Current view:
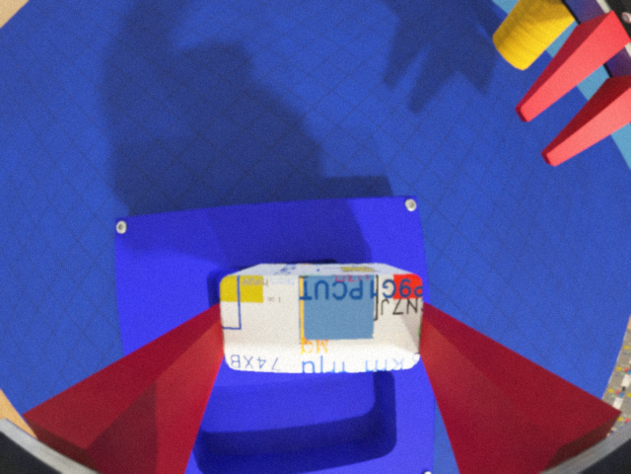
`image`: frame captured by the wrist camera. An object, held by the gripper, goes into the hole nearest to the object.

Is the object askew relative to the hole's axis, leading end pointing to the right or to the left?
Right
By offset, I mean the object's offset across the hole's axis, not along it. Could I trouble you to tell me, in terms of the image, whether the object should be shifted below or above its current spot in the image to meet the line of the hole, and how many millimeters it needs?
Below, 1 mm
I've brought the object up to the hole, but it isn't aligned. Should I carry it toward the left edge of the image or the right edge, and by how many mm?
The left edge, 19 mm
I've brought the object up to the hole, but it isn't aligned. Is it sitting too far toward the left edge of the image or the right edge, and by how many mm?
The right edge, 19 mm
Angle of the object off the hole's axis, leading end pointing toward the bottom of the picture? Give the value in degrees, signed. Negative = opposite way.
-8
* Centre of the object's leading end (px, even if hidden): (321, 297)
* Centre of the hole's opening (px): (276, 299)
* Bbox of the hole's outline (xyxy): [205, 257, 347, 340]
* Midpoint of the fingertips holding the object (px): (321, 311)
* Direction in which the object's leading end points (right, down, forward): [0.01, 0.01, 1.00]
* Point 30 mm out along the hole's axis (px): (277, 305)
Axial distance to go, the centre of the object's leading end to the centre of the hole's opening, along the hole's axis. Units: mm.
Unclear when looking along the axis: roughly 1 to 14 mm. A look from the side would help.
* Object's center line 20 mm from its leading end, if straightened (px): (330, 299)
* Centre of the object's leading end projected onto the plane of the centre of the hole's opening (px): (319, 296)
